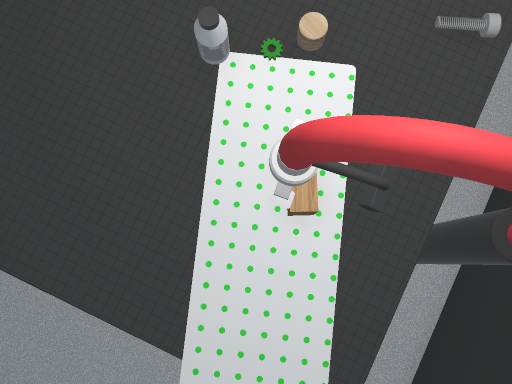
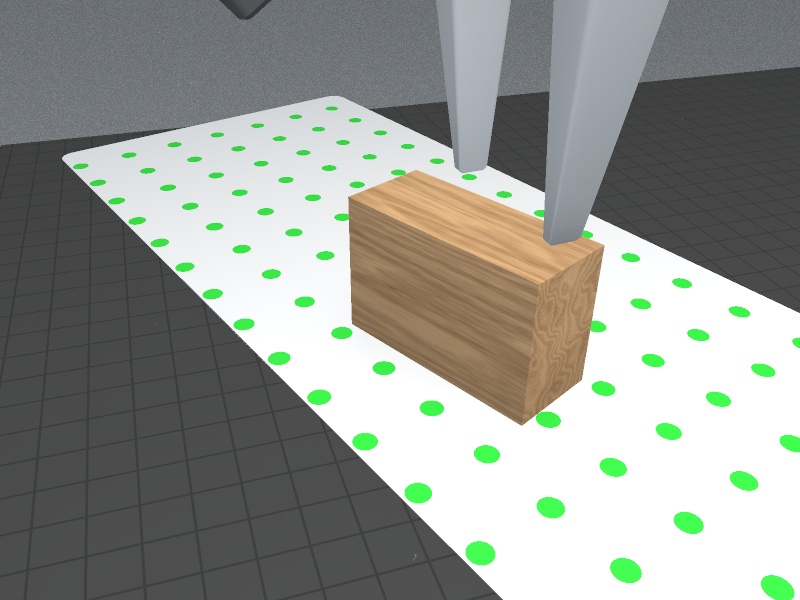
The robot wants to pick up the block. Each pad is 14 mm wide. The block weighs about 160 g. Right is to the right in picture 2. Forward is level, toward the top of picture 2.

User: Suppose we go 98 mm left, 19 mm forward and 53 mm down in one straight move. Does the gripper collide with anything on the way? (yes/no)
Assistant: yes
